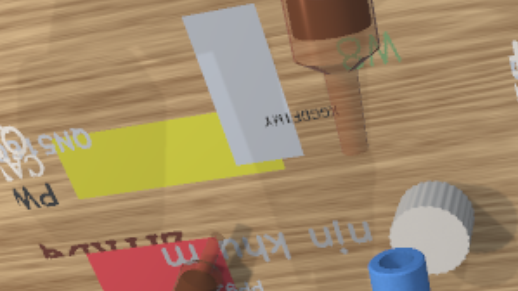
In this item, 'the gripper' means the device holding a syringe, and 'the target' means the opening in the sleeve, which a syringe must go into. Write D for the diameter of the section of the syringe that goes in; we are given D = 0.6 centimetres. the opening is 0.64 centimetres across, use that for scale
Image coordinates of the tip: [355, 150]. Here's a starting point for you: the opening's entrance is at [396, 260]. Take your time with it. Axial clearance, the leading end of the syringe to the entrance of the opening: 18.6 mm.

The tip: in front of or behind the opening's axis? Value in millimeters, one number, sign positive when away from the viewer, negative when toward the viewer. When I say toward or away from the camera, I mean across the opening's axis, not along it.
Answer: +9.7
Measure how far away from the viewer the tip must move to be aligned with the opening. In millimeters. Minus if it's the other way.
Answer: -9.7
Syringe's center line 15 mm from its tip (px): [340, 72]
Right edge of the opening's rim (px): [413, 256]
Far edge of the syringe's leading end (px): [354, 146]
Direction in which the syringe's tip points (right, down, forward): [0.13, 0.92, 0.37]
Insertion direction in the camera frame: [0.13, 0.92, 0.37]
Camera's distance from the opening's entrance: 16.0 cm
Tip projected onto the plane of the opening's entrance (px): [372, 240]
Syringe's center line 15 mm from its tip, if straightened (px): [340, 72]
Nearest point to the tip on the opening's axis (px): [379, 165]
